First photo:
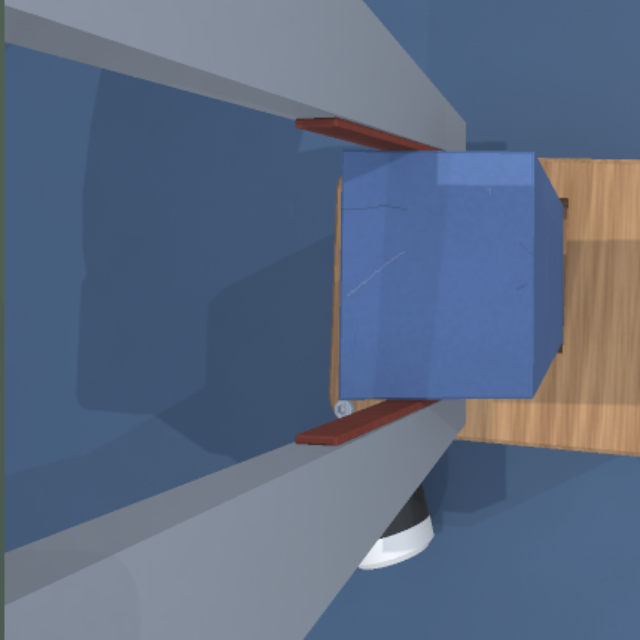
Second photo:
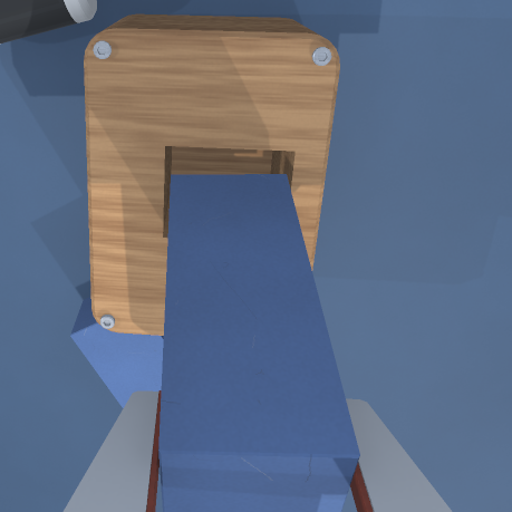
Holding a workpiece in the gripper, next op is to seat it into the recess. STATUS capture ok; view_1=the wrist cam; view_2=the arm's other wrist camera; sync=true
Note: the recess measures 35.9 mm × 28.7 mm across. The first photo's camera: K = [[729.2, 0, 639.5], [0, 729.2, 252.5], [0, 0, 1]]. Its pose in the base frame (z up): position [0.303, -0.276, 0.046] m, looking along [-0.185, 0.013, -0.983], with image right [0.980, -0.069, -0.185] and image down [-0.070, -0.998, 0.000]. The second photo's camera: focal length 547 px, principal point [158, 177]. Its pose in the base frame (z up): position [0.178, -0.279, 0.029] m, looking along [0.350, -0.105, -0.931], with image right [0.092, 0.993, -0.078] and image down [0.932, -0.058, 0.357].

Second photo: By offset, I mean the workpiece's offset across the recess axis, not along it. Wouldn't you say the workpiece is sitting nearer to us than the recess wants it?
No

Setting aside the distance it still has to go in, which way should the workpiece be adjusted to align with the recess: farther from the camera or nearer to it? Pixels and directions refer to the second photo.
Nearer

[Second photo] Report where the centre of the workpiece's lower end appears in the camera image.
[226, 208]

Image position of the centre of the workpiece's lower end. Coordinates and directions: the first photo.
[511, 273]

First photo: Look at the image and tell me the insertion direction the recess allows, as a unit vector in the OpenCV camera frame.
[0.19, 0.00, 0.98]

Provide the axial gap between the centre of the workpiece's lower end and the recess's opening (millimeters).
3 mm

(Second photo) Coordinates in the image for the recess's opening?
[226, 196]

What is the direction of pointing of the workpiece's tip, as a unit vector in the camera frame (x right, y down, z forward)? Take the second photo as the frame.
[0.04, -0.57, 0.82]

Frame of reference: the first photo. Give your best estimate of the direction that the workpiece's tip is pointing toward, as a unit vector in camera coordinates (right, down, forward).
[-0.06, 0.03, 1.00]

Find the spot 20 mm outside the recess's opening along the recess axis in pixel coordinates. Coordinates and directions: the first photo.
[471, 275]

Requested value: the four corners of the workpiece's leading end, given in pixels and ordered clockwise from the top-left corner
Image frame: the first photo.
[459, 205], [563, 206], [562, 341], [458, 341]

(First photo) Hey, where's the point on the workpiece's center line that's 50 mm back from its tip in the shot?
[474, 274]

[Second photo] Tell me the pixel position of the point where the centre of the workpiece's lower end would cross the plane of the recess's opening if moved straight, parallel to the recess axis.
[226, 203]

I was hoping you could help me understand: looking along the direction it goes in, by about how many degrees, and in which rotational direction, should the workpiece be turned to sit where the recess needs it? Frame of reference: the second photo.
2.3° clockwise

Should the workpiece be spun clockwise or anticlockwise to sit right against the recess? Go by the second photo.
clockwise

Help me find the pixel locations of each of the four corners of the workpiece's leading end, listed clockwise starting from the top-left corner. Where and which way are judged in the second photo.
[170, 173], [286, 173], [278, 240], [172, 240]

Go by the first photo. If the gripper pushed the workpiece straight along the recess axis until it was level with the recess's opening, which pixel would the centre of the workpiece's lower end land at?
[516, 273]

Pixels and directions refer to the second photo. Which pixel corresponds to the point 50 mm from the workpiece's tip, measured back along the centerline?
[240, 357]

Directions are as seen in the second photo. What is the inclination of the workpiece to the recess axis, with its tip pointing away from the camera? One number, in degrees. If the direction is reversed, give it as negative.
-14.0

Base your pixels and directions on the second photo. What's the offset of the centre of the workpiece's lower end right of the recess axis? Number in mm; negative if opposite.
0

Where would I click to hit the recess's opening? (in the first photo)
[506, 273]

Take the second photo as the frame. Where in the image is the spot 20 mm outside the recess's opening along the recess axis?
[229, 227]

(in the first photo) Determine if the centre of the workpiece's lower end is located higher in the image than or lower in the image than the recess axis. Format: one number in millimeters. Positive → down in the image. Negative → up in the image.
0
